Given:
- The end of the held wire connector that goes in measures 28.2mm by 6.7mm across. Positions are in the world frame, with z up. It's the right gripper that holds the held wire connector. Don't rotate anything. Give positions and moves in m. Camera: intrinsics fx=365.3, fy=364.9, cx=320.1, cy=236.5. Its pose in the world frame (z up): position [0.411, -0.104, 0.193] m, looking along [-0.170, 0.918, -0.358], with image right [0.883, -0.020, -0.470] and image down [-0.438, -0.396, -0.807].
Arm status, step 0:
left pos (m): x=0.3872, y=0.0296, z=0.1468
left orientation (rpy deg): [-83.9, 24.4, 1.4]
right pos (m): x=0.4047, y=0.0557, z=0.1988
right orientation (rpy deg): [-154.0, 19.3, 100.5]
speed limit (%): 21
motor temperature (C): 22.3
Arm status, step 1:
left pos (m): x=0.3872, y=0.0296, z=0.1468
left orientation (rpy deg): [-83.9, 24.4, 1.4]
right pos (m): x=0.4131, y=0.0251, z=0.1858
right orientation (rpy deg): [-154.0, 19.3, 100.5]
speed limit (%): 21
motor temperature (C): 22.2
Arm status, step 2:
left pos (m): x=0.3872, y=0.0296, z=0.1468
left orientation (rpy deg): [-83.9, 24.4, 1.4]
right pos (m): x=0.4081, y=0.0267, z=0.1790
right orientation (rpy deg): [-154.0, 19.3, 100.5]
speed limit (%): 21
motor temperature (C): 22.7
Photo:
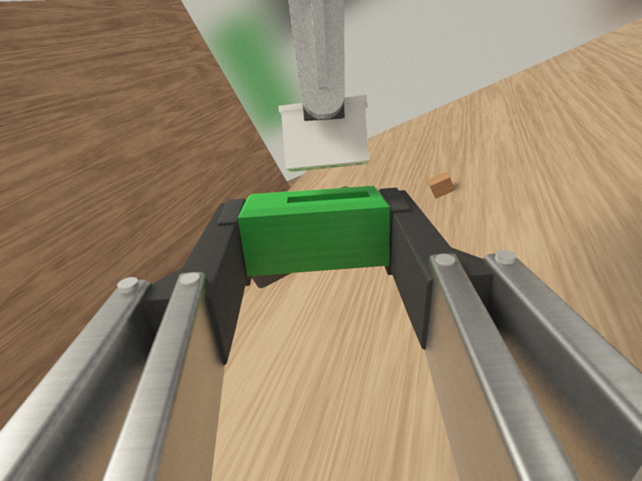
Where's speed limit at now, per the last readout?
21%
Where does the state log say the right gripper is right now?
x=0.4081, y=0.0267, z=0.1790
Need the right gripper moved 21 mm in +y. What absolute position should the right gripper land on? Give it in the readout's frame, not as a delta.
x=0.4081, y=0.0477, z=0.1790
